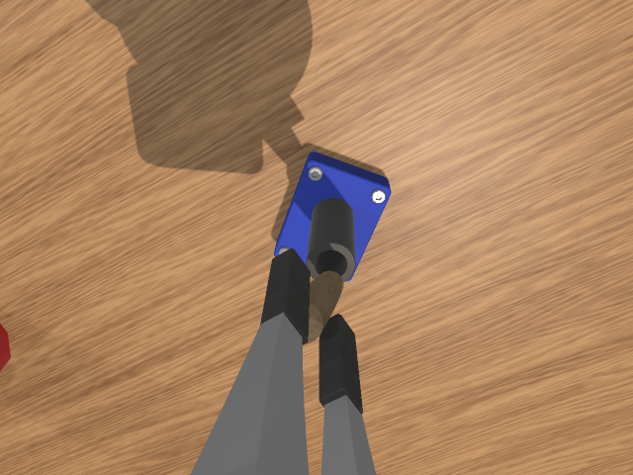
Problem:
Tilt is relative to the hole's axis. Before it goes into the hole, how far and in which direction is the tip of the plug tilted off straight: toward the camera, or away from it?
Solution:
16° away from the camera
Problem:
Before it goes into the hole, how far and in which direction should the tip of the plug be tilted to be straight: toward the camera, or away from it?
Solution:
16° toward the camera
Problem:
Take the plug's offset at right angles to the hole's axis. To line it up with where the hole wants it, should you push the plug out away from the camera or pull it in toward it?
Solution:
Pull in
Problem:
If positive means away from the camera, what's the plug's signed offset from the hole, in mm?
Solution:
+1 mm
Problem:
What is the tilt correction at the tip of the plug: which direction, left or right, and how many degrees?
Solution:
Left, 11°
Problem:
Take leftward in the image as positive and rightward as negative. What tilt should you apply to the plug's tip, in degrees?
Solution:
11°
